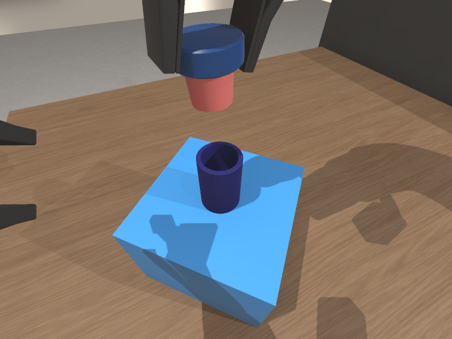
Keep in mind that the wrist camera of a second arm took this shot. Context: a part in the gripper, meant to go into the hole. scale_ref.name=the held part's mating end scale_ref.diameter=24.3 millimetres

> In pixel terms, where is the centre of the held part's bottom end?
(212, 100)
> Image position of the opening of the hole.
(219, 156)
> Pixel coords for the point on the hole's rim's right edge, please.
(238, 156)
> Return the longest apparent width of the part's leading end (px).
41
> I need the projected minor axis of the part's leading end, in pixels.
22
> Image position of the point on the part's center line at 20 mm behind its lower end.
(208, 62)
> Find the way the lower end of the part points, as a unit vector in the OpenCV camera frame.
[0.05, 0.65, 0.75]
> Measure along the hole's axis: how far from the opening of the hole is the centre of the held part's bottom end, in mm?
35.8 mm
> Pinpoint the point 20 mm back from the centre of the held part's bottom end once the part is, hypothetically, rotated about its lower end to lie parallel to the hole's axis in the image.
(210, 62)
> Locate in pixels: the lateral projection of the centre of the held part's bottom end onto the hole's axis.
(218, 107)
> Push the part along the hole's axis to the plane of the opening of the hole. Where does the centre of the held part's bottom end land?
(214, 149)
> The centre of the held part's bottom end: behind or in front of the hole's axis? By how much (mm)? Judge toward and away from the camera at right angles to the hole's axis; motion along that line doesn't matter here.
7.3 mm behind
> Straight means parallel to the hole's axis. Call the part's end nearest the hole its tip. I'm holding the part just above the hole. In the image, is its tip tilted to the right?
Yes
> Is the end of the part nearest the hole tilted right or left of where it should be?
right
